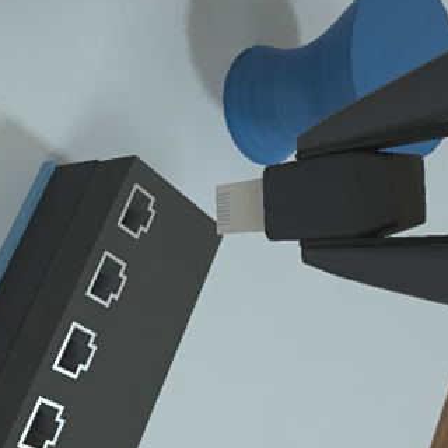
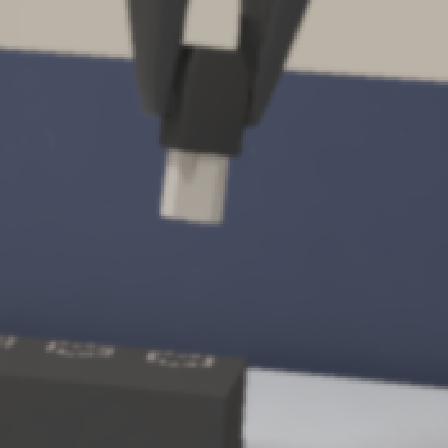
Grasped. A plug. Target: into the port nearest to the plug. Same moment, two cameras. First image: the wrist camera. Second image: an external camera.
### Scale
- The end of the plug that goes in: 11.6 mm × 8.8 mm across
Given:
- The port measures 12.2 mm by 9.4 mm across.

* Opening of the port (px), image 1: (136, 211)
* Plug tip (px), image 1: (225, 210)
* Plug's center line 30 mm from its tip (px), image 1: (356, 195)
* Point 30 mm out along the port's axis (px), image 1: (220, 210)
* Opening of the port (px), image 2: (180, 359)
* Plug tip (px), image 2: (190, 219)
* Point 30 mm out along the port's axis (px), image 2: (189, 225)
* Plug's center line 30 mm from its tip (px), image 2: (207, 84)
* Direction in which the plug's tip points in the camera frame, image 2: [-0.12, 0.99, 0.04]
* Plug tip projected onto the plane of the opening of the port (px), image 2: (180, 359)
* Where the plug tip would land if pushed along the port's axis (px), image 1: (136, 211)
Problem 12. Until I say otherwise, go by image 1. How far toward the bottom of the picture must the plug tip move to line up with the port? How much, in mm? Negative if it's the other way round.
0
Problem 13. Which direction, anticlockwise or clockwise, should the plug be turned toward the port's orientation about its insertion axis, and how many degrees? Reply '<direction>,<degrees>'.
clockwise,29.5
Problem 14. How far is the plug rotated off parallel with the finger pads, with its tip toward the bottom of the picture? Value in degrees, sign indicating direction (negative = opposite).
0.0
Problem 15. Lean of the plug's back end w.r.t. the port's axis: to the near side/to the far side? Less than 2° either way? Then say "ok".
Near side
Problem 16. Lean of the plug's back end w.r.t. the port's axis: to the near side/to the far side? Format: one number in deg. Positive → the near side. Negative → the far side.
2.8
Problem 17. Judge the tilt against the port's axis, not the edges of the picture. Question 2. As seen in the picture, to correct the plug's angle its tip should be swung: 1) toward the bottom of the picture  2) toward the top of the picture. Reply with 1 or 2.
2
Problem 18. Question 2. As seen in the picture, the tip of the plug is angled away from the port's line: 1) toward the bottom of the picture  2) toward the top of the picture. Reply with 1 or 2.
1
